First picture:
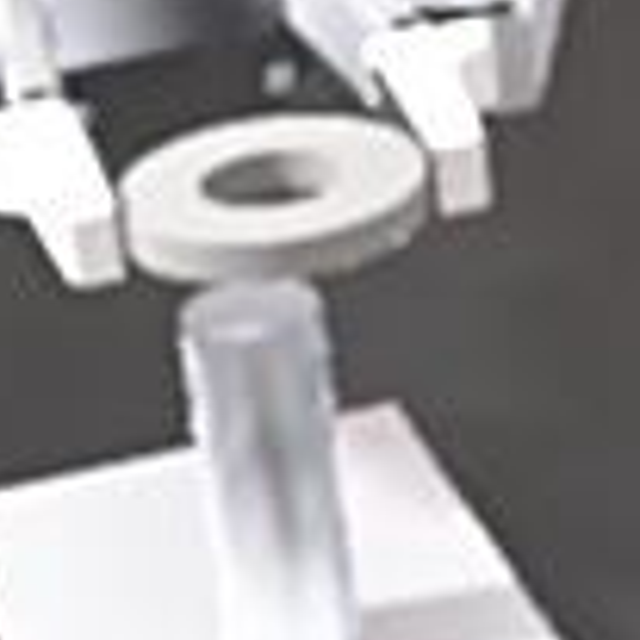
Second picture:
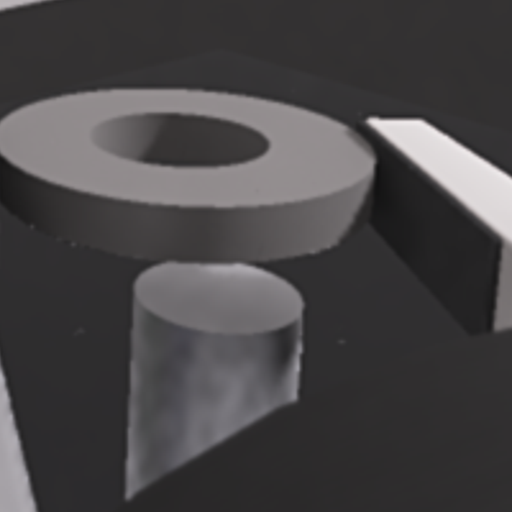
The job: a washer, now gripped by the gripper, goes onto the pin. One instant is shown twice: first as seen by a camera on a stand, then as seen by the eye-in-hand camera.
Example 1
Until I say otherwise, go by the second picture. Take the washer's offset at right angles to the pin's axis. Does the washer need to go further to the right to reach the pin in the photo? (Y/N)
Y

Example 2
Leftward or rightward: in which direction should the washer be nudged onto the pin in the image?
Rightward
